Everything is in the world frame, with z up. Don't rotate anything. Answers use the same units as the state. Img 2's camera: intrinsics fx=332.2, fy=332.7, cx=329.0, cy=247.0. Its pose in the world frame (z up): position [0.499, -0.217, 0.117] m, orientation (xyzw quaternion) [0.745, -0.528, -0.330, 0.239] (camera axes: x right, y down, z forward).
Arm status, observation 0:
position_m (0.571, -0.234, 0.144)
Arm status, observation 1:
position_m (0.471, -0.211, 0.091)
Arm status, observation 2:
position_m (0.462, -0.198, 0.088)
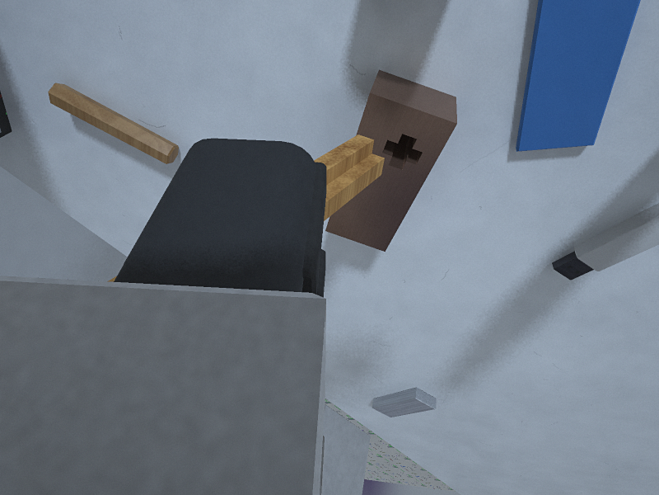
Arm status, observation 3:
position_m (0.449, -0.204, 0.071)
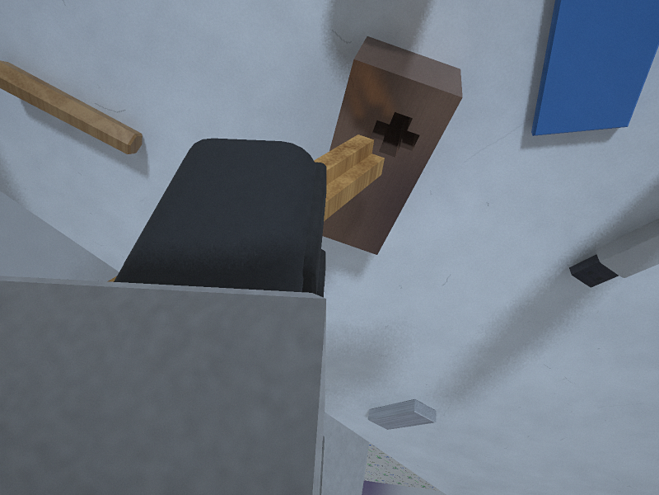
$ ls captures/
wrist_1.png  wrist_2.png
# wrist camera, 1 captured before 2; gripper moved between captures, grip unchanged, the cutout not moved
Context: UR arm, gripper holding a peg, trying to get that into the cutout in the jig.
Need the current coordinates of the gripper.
(0.449, -0.204, 0.071)
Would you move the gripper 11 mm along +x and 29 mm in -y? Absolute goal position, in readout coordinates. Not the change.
(0.460, -0.233, 0.071)
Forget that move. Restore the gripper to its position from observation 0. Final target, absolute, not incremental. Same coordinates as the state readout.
(0.571, -0.234, 0.144)
